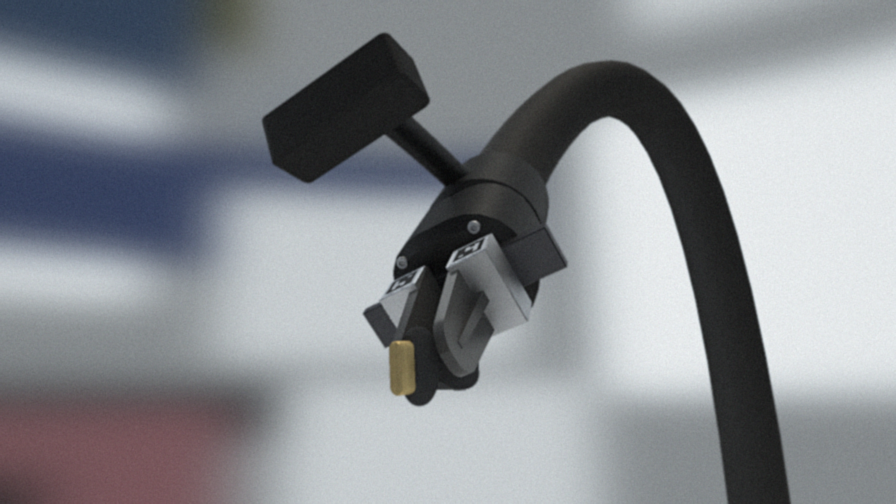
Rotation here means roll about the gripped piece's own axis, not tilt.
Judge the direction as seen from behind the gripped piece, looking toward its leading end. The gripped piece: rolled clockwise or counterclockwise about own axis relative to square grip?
counterclockwise
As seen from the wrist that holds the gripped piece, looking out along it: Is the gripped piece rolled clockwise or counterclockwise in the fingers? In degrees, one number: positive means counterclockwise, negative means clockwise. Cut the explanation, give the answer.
+19
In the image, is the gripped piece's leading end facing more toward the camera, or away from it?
toward
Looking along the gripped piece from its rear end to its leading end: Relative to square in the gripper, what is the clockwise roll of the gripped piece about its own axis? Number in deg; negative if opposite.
-19
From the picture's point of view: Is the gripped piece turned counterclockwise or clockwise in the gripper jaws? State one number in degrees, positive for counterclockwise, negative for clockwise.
-19
